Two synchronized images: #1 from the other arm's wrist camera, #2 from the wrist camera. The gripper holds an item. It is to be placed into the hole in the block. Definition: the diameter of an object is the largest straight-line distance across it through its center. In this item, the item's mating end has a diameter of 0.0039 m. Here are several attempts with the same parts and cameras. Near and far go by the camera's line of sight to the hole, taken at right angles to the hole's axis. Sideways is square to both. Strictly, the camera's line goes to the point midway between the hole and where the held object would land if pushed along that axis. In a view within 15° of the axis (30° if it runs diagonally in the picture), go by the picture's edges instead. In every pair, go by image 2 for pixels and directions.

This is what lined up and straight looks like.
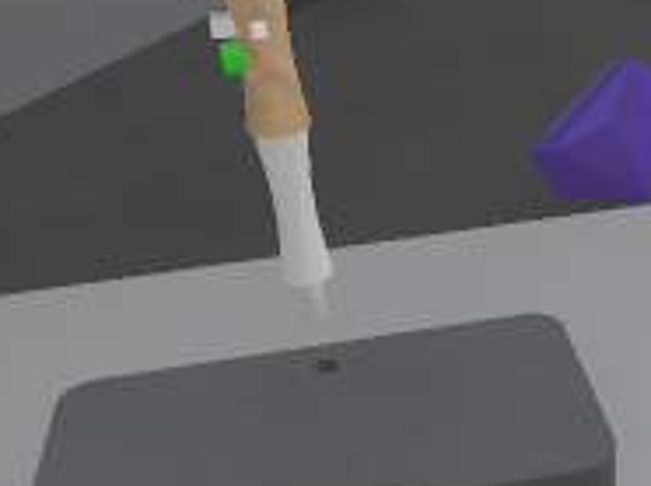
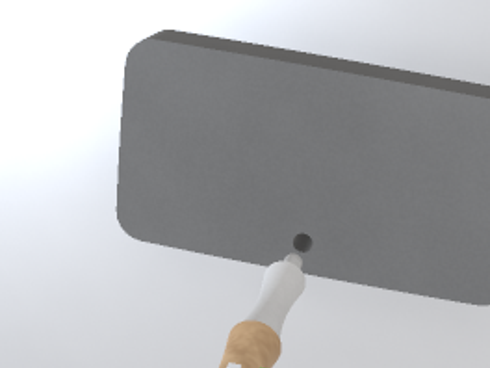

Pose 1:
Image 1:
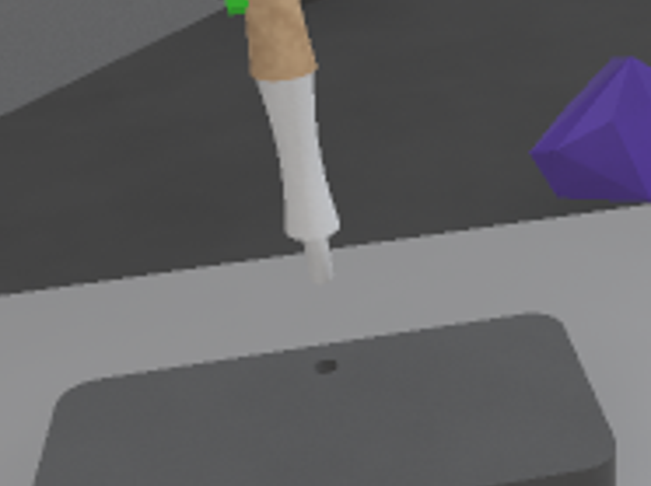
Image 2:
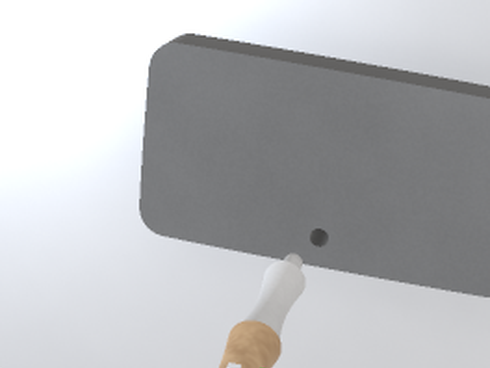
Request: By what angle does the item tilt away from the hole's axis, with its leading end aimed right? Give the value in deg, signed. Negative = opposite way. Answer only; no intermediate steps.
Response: 0
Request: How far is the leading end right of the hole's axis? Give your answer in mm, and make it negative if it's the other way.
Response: -2.8
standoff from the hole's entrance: 18.7 mm

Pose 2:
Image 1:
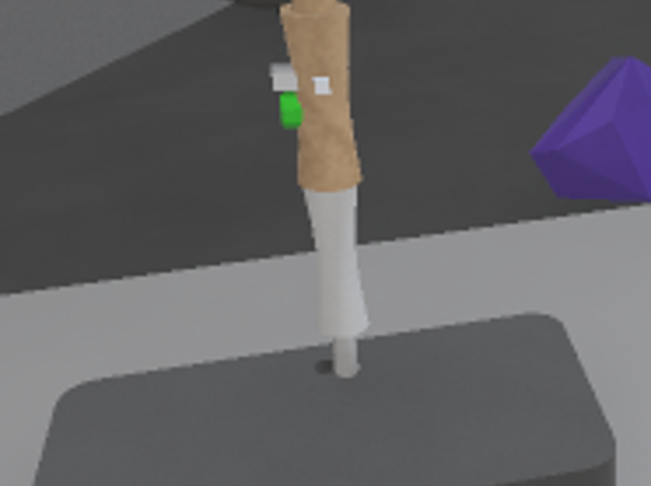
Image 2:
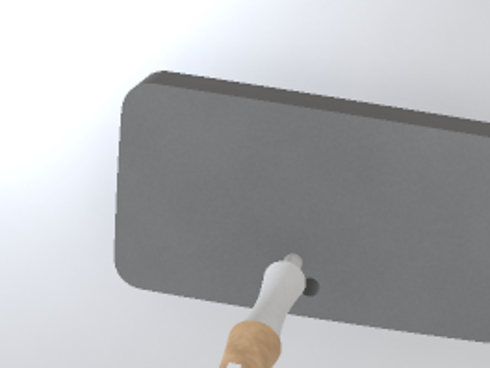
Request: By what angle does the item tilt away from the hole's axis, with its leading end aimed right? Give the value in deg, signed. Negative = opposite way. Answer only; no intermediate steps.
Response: +4
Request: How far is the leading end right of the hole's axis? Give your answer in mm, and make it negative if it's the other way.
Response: -4.6
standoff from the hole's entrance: 2.7 mm
